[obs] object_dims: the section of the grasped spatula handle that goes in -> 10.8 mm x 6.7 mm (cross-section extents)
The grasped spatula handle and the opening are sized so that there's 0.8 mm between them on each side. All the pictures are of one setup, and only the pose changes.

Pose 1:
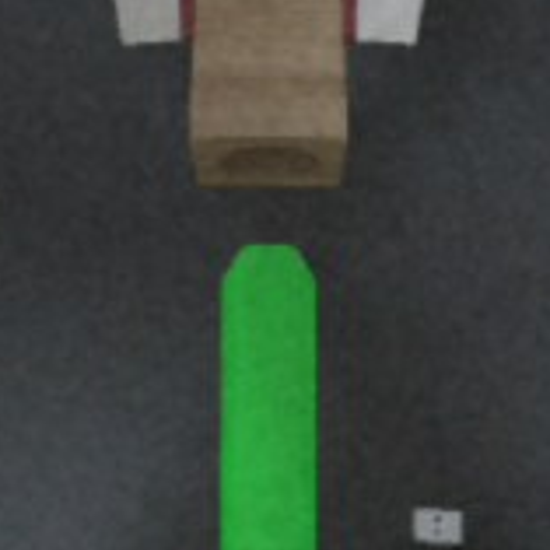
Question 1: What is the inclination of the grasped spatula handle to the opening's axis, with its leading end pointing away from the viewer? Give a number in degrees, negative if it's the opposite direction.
0
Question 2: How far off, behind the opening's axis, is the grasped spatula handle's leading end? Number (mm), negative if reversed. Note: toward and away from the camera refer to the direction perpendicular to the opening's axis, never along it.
0.0
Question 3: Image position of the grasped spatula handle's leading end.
(268, 250)

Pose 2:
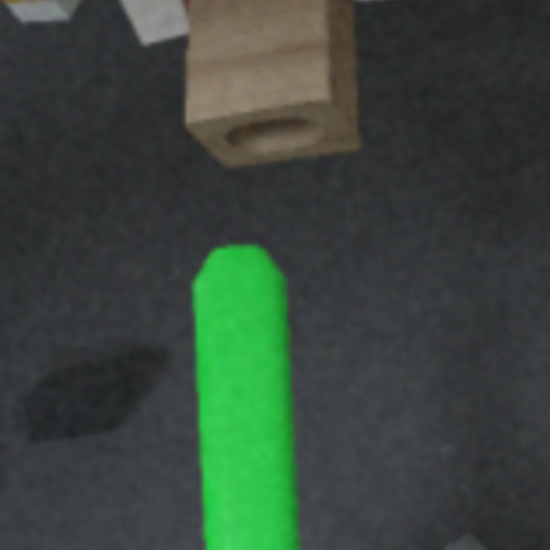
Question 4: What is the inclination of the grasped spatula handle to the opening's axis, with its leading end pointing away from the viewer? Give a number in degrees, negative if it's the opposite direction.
1
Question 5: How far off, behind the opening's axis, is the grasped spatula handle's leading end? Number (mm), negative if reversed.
0.8
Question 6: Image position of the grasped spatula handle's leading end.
(238, 253)

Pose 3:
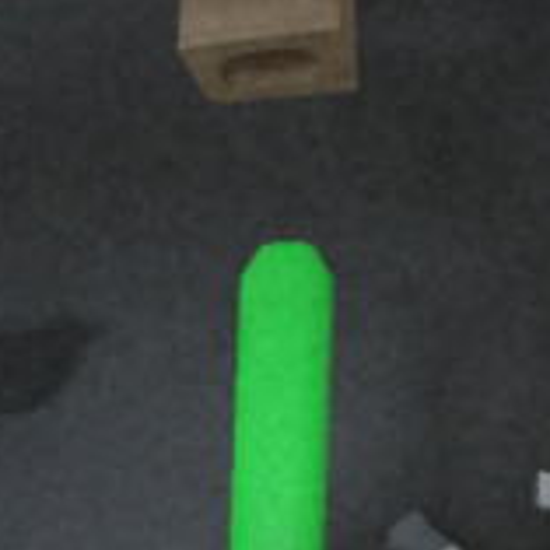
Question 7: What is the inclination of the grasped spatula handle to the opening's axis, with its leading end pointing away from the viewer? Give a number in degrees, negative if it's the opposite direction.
-1
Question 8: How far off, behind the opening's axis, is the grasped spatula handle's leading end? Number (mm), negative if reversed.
8.3
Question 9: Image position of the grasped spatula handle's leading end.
(288, 249)

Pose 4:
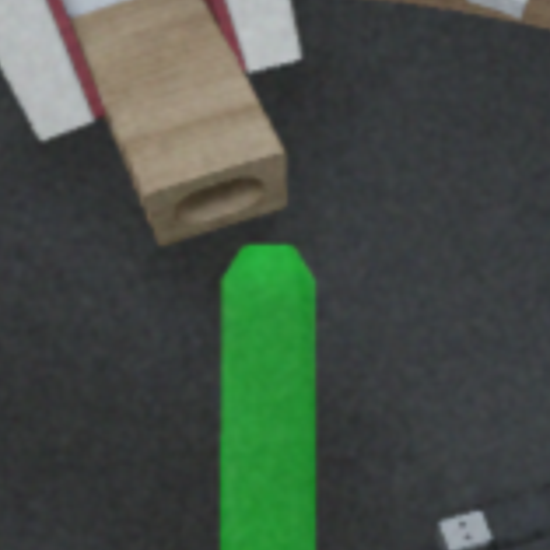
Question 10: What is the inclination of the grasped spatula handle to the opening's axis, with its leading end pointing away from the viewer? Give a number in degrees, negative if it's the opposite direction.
-5
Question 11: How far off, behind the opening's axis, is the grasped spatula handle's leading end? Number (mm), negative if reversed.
-3.7
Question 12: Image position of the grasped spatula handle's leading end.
(268, 250)

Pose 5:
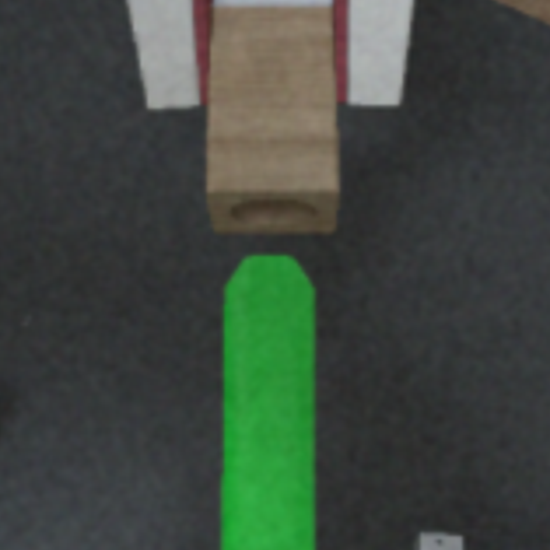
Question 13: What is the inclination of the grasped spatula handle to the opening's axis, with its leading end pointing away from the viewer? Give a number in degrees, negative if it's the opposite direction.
0
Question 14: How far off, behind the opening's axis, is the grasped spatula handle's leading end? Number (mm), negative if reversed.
-13.7
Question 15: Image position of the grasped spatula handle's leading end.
(269, 262)

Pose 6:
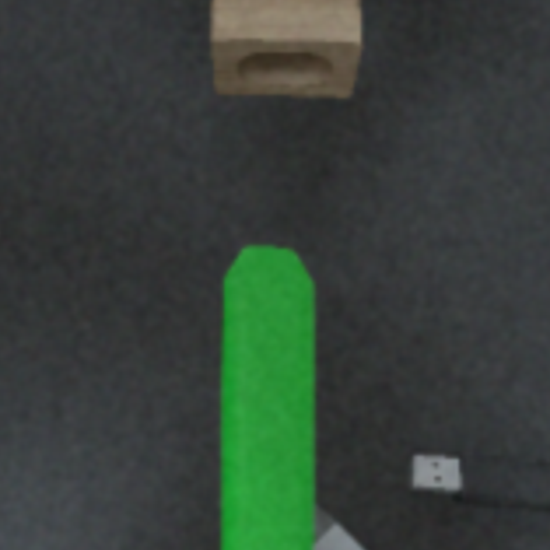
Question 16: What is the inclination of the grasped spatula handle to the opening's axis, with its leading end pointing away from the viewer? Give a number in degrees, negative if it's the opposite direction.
0
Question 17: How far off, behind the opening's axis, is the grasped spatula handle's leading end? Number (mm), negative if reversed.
0.8
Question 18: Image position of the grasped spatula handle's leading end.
(268, 253)

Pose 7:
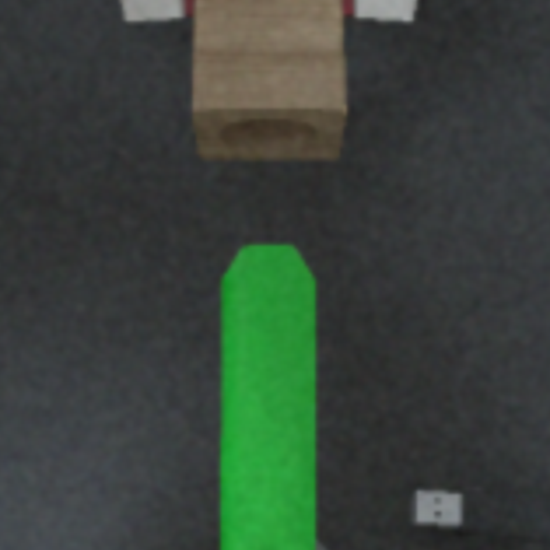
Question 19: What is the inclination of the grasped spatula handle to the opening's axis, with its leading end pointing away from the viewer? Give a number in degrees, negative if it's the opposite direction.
0
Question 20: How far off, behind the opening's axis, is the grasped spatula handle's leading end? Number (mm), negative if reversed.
-0.7
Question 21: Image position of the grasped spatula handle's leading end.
(268, 250)

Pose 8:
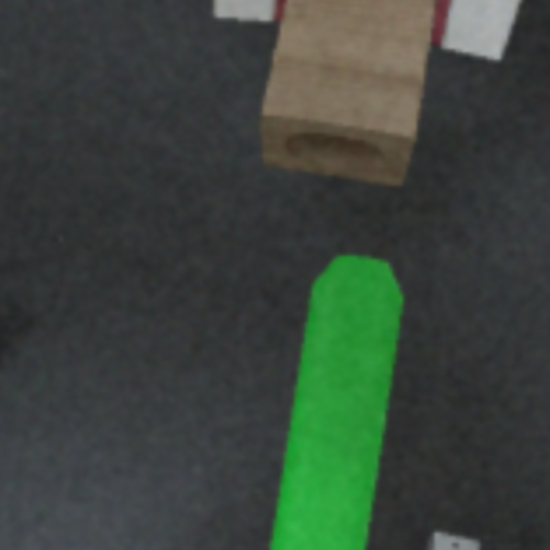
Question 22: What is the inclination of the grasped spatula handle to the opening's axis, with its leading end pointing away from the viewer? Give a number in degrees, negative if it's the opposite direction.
0
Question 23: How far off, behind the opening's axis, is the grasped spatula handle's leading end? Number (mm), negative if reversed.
1.8
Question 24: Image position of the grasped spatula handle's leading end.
(362, 263)
